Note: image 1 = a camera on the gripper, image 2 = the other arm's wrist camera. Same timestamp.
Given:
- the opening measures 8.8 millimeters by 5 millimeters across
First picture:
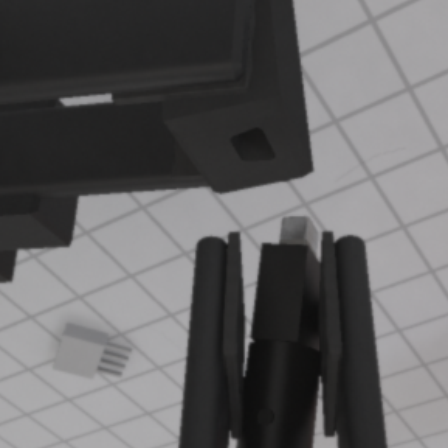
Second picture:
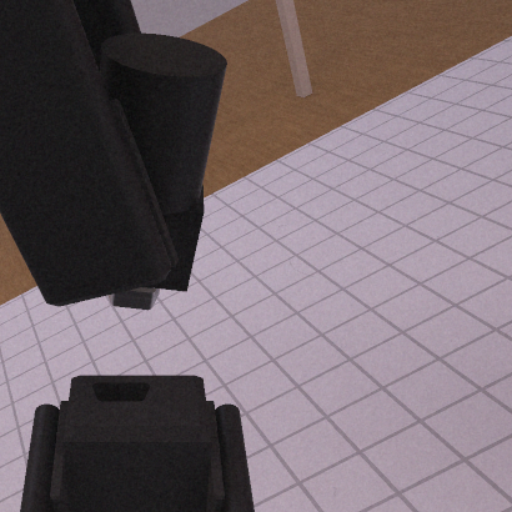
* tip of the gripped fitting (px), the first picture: (300, 224)
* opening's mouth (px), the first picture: (252, 146)
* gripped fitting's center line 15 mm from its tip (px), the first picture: (288, 332)
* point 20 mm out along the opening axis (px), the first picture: (264, 277)
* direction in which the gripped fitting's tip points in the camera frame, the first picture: [0.10, -0.97, 0.21]
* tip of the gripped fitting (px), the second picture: (131, 299)
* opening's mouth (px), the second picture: (121, 392)
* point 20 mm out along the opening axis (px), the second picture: (118, 265)
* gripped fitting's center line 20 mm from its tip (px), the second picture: (149, 170)
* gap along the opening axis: 13 mm
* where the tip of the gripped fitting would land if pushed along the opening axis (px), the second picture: (132, 372)
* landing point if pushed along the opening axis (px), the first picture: (291, 144)
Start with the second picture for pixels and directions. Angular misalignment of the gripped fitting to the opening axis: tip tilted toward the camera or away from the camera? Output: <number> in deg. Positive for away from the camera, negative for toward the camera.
+14
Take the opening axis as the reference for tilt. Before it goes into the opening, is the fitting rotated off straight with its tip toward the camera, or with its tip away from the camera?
It's rotated with its tip away from the camera.
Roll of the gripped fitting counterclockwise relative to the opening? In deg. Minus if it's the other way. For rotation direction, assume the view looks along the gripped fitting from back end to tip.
-2
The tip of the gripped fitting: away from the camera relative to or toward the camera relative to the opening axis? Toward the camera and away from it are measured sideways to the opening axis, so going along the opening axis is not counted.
away
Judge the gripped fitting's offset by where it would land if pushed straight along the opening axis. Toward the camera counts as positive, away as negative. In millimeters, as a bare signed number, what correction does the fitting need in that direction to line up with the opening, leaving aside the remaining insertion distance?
5
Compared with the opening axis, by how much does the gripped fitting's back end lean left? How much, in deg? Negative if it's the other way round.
-6
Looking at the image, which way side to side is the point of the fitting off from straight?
Left
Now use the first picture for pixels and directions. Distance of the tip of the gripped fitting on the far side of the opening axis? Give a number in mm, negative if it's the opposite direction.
+1
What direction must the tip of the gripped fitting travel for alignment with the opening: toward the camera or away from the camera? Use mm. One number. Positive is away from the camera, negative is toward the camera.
-1
